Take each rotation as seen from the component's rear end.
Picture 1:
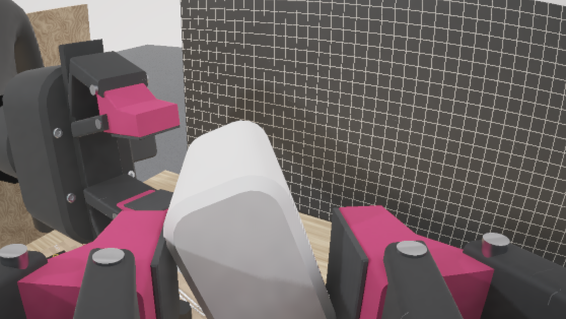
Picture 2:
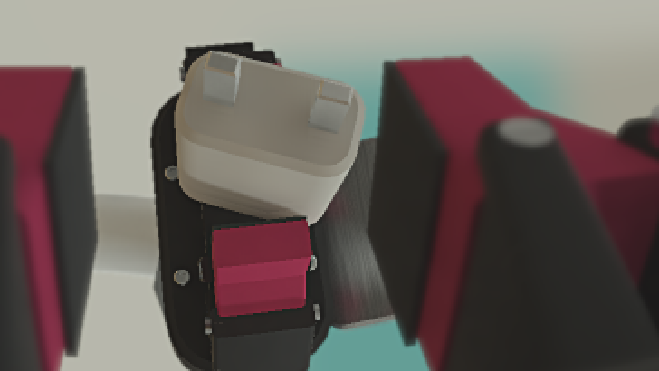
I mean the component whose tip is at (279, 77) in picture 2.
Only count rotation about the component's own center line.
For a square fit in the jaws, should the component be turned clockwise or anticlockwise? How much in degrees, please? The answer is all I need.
clockwise, 22 degrees

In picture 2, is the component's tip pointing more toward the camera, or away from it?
toward

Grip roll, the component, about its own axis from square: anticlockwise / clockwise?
anticlockwise
